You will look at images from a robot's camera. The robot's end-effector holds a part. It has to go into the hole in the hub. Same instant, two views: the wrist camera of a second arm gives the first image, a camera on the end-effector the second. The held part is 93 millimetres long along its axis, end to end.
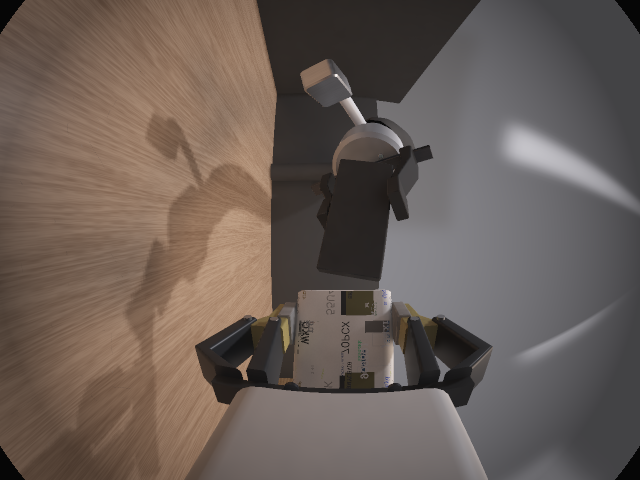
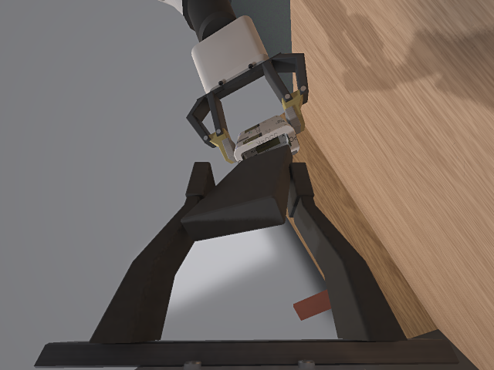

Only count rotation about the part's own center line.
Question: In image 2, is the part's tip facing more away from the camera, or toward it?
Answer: Away
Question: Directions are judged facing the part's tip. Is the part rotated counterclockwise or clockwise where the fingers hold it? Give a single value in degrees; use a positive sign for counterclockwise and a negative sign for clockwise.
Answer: -23
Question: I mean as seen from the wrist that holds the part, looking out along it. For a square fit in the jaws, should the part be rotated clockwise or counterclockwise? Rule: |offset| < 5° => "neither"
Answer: Clockwise
